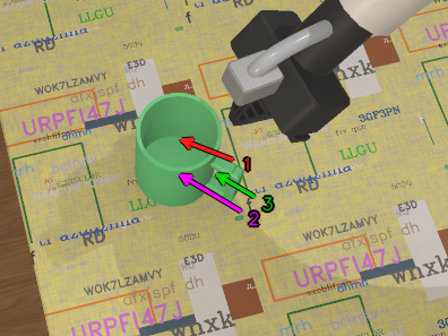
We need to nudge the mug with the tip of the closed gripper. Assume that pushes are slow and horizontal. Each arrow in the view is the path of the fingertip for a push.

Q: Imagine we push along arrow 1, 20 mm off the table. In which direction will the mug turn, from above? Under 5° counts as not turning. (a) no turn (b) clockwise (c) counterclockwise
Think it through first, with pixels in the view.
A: The push goes from (232, 159) to (182, 140).
In the view, it goes mostly left.
The center of mass is at (181, 157). Projected to the push's height, it's at (180, 165).
The push's line passes above the center of mass.
Pushing left, above the center of mass, turns it counterclockwise.
Answer: c
